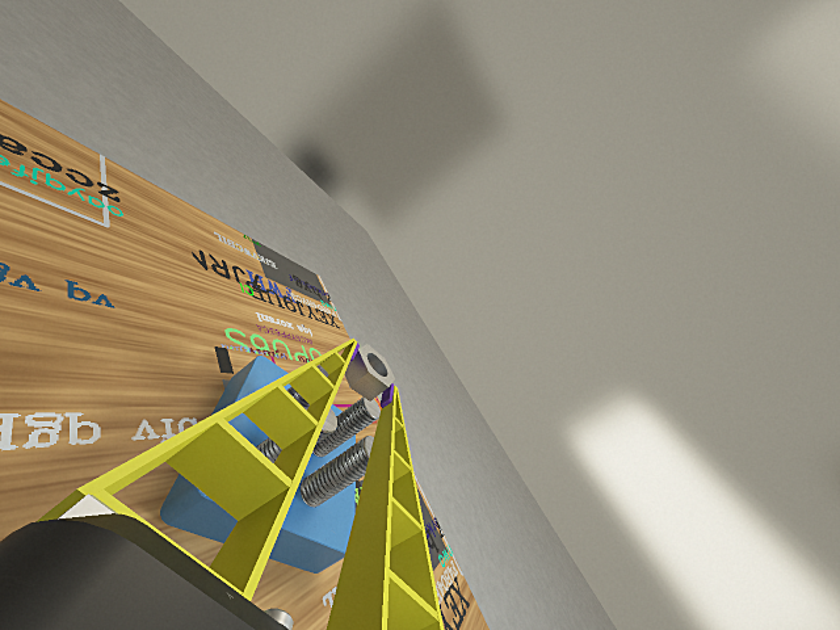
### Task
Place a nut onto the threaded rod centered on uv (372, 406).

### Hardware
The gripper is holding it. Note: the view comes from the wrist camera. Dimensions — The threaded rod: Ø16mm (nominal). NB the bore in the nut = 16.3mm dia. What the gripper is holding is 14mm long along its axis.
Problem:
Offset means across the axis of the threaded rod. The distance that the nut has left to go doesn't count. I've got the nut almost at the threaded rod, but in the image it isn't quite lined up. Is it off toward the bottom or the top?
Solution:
top
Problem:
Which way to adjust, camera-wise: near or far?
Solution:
Far.
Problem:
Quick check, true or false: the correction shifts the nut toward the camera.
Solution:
False
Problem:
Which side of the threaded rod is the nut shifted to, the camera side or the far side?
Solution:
The camera side, 9.0 mm.
